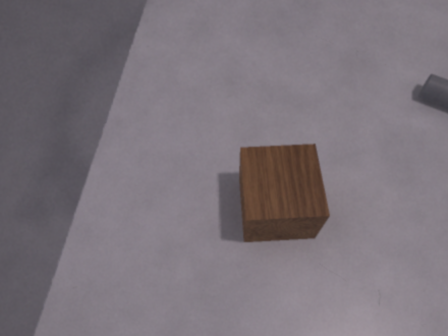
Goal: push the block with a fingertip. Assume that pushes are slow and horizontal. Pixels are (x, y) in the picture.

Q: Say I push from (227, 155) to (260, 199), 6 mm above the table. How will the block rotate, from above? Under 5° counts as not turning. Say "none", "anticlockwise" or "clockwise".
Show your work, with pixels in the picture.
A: In the picture, it goes mostly down.
The center of mass is at (278, 194). Projected to the push's height, it's at (276, 203).
The push's line passes left of the center of mass.
Pushing down, left of the center of mass, turns it counterclockwise.
Answer: anticlockwise
